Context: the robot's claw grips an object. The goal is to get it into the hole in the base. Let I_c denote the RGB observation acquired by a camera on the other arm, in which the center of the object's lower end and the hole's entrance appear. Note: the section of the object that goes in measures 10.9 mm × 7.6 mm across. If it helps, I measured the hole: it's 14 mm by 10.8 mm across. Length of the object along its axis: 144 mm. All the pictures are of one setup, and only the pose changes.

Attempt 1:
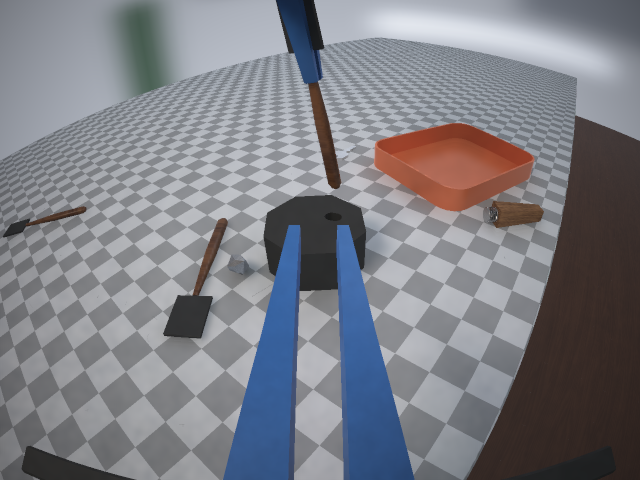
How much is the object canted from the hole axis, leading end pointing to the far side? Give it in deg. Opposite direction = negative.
-2.2
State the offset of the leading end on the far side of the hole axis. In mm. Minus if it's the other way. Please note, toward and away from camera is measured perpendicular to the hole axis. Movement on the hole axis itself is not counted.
0
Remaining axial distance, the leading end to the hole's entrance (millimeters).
27 mm

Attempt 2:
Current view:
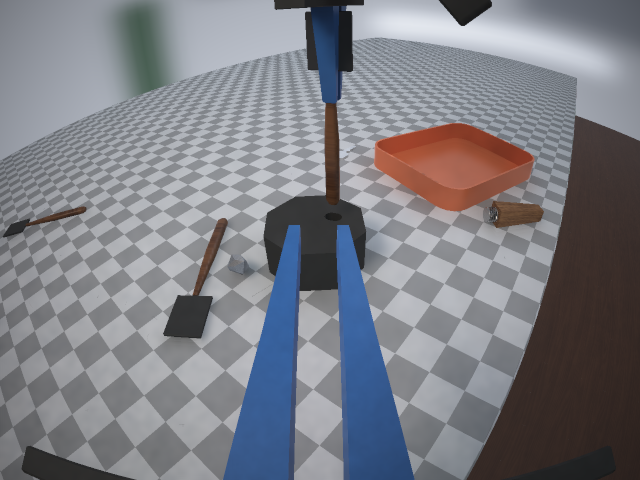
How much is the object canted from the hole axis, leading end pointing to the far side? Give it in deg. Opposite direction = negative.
0.0
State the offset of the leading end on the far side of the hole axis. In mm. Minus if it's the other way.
0
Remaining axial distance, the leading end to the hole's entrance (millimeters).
13 mm

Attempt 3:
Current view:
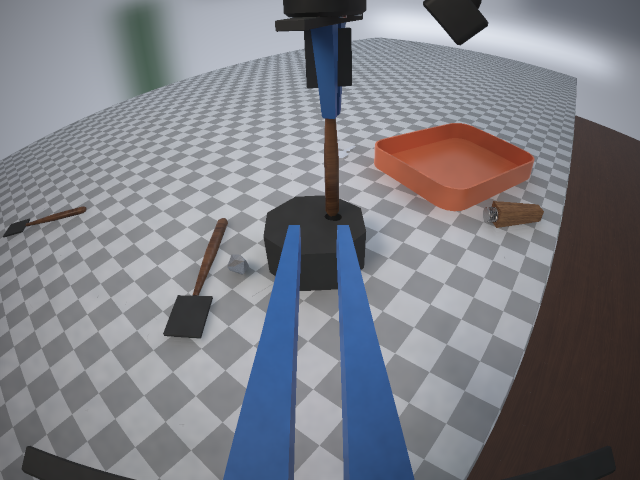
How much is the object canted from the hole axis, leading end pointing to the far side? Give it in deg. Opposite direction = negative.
0.0
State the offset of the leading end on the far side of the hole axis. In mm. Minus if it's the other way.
2
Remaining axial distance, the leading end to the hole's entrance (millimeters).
1 mm
